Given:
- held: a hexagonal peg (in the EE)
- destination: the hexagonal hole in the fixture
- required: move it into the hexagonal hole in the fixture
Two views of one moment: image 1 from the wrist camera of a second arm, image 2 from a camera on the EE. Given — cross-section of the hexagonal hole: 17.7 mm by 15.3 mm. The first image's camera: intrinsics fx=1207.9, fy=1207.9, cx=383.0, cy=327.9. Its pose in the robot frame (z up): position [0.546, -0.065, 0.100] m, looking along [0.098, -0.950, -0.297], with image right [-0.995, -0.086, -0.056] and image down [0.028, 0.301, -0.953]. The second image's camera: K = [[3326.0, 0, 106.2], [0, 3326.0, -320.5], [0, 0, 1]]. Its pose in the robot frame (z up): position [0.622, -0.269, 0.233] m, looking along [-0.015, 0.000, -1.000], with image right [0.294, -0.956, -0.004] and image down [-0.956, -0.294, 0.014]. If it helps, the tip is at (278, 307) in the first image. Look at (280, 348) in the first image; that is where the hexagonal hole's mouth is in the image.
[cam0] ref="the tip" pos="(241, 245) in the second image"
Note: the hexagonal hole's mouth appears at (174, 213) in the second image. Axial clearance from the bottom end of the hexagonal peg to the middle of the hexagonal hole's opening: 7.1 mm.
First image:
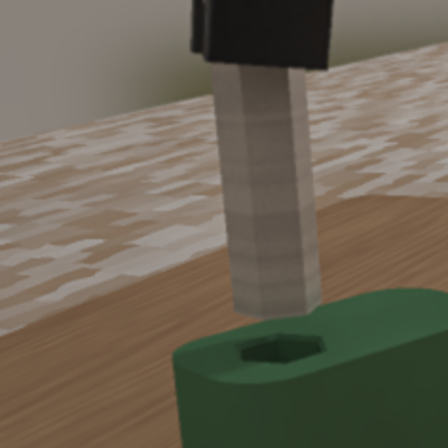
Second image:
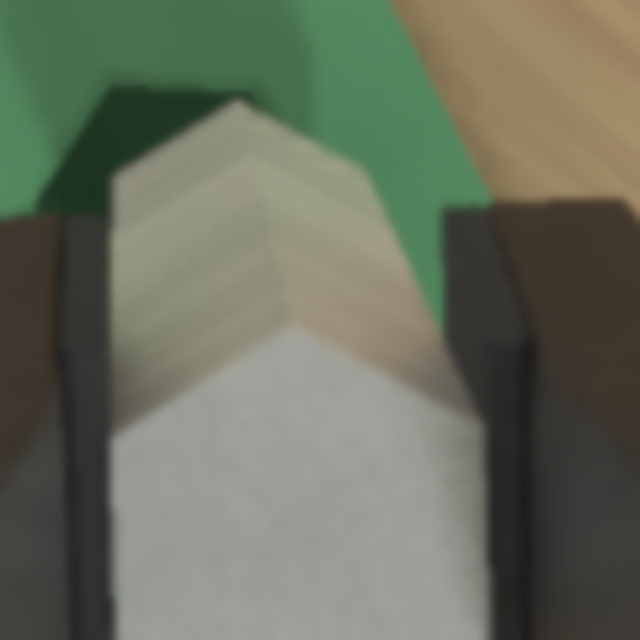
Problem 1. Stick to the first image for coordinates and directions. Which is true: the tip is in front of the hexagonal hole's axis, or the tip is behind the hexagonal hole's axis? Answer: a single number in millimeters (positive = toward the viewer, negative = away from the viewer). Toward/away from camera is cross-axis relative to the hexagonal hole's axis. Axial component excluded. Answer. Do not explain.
-3.9

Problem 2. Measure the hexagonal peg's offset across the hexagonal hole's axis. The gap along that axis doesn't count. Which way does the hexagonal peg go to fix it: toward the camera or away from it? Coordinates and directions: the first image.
Toward the camera, 3.9 mm.
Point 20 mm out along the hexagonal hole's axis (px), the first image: (271, 247)
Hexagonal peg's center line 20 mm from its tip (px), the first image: (269, 205)
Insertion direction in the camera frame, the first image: [0.06, 0.95, 0.30]
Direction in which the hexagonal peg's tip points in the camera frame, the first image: [0.06, 0.95, 0.30]
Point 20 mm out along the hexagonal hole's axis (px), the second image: (180, 275)
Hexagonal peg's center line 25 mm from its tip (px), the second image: (258, 333)
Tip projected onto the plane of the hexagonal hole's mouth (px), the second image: (237, 224)
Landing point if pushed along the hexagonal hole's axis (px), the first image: (281, 341)

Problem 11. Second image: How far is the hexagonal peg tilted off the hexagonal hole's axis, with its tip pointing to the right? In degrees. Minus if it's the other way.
0.0

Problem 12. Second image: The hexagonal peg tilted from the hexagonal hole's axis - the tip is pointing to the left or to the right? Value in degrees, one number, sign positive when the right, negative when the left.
0.0
